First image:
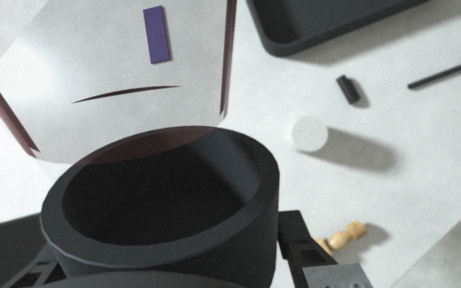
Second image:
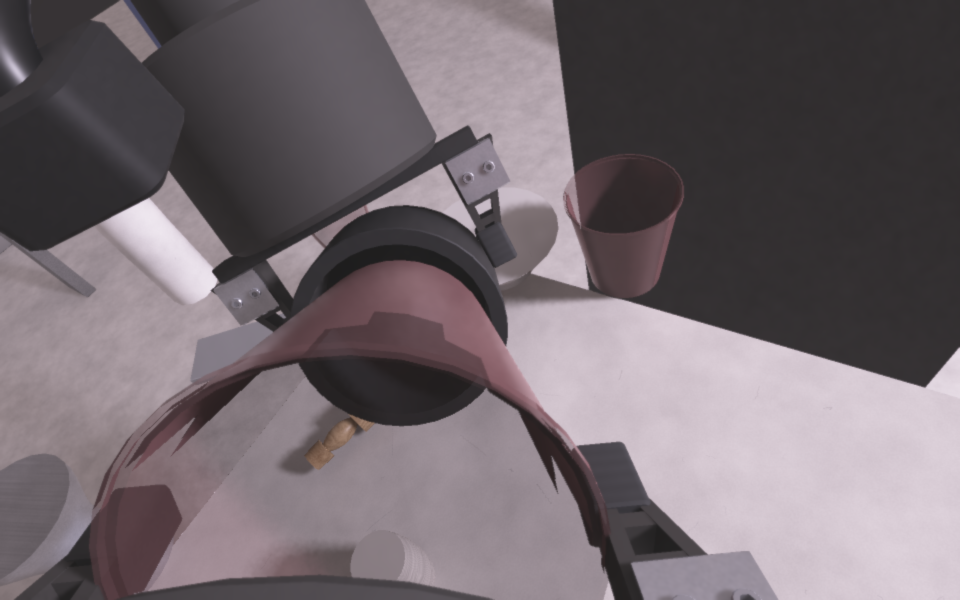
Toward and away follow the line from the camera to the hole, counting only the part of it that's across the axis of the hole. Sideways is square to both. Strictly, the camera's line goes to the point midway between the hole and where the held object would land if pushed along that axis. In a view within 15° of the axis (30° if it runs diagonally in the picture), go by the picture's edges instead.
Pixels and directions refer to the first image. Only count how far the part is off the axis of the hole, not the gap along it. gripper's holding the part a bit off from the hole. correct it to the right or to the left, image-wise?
to the right
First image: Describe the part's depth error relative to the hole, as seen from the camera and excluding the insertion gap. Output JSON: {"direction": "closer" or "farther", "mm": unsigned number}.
{"direction": "closer", "mm": 2.5}
